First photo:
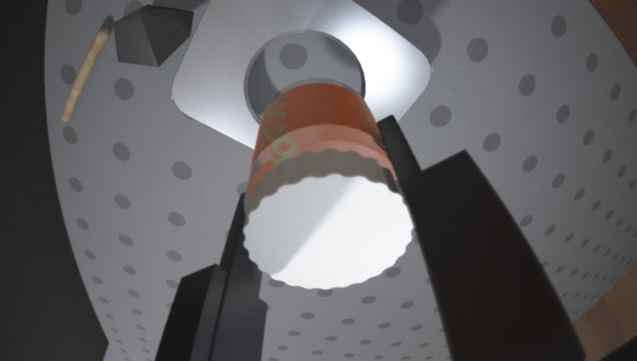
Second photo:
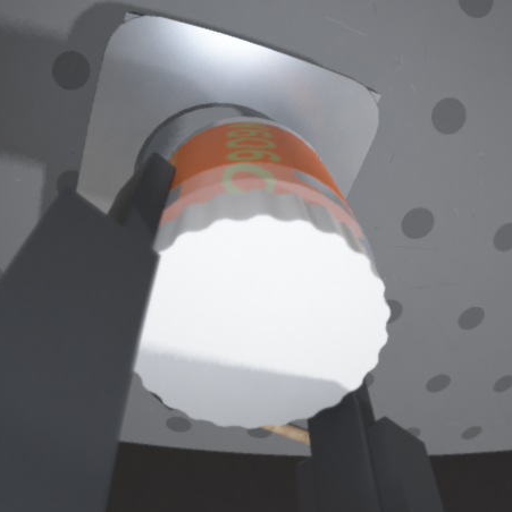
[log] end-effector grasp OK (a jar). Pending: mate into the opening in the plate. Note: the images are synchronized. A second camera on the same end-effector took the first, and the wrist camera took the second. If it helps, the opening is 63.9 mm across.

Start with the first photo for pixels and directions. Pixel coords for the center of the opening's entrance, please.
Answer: (304, 90)
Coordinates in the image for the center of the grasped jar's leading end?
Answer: (316, 130)
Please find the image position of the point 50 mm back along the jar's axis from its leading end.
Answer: (324, 198)
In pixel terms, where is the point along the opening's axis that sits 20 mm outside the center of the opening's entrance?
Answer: (304, 103)
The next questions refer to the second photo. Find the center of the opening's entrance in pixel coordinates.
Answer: (219, 189)
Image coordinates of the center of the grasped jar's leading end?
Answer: (244, 198)
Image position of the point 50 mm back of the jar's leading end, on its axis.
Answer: (251, 282)
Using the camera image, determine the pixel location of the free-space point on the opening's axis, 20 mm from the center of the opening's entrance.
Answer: (217, 211)
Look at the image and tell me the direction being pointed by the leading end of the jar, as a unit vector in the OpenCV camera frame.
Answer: [-0.03, -0.52, 0.85]
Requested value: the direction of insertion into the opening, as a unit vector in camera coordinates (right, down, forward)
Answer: [0.00, -0.55, 0.83]
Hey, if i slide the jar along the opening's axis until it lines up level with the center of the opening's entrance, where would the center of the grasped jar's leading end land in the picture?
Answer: (243, 168)
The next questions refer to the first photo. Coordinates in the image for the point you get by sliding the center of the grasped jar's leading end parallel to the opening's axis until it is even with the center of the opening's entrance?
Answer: (315, 108)
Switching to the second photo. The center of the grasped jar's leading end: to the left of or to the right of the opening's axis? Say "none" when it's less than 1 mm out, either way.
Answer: Right
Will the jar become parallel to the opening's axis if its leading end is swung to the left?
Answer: No
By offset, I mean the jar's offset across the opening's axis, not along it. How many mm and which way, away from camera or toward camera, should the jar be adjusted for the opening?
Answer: 9 mm away from the camera.
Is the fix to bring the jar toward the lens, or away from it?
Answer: Away from the lens, 9 mm.
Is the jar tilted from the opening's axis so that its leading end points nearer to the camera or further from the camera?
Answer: Further
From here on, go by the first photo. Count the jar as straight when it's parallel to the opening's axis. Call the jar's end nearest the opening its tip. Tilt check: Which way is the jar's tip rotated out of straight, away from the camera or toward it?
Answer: The tip is rotated 2.3° toward the camera.
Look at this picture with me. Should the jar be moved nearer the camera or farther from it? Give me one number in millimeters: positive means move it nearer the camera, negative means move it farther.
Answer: +11 mm
